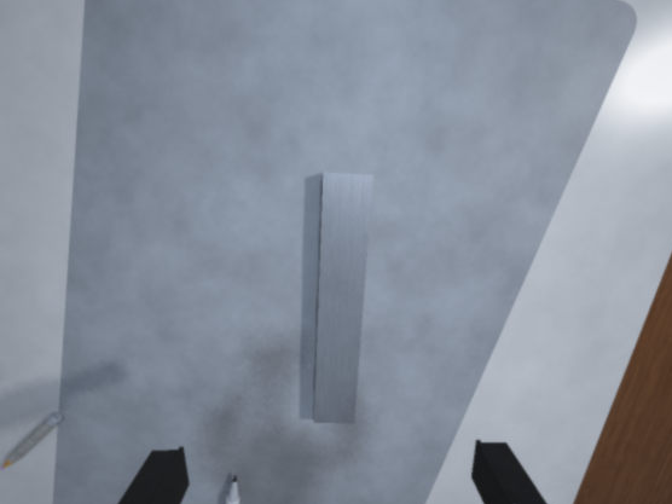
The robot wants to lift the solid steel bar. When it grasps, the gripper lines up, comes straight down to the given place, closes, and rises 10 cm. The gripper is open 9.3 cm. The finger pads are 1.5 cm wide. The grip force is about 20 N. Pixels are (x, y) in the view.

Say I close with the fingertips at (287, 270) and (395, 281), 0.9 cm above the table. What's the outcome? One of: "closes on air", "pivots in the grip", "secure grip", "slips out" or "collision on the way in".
pivots in the grip
